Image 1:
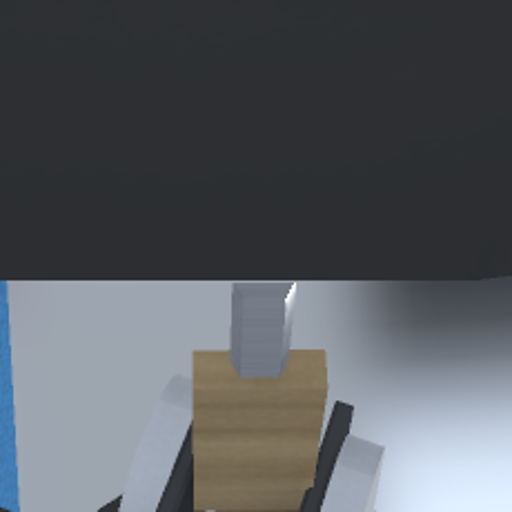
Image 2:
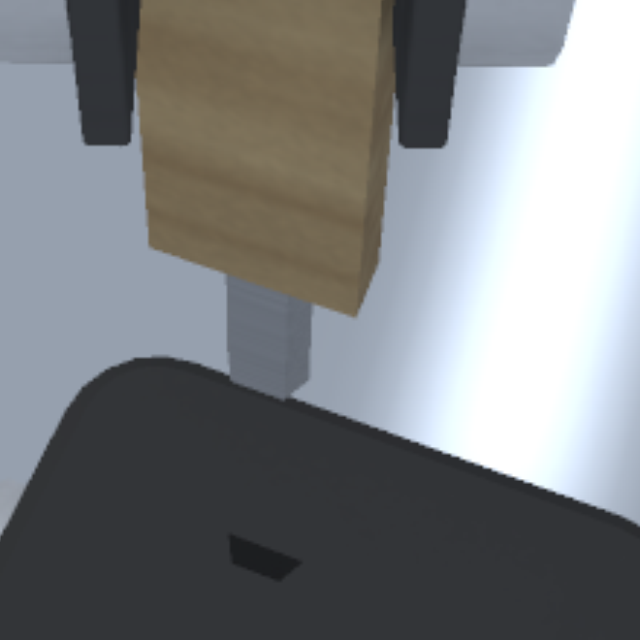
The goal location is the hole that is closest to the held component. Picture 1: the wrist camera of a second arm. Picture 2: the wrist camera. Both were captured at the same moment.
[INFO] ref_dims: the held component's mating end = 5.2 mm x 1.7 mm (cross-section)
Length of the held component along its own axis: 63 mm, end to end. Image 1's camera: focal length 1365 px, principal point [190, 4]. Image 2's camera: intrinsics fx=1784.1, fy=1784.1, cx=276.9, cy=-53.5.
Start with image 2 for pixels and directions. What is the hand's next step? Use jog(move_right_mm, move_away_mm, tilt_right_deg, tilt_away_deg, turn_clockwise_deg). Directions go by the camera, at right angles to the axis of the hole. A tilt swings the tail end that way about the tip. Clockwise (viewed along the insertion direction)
jog(0.1, 0.0, 0, 0, 0)

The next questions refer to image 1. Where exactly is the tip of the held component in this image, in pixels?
[264, 291]

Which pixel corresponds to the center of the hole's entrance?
[279, 98]

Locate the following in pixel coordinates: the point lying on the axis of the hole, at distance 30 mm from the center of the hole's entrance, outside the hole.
[261, 321]

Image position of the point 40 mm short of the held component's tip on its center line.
[251, 492]

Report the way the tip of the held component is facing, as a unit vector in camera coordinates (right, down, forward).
[-0.01, -0.67, -0.74]

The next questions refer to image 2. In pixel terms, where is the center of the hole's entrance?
[260, 559]

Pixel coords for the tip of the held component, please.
[262, 379]

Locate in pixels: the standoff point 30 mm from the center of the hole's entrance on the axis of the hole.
[265, 335]

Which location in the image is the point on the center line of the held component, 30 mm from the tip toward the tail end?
[265, 56]

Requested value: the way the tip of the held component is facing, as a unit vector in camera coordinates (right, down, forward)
[-0.01, 0.68, 0.74]

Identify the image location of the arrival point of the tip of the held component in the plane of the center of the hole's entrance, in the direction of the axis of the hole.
[259, 559]

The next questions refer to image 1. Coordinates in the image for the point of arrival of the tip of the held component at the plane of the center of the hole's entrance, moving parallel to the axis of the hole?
[280, 98]

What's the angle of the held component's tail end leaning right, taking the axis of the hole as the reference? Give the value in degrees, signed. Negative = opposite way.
0.4
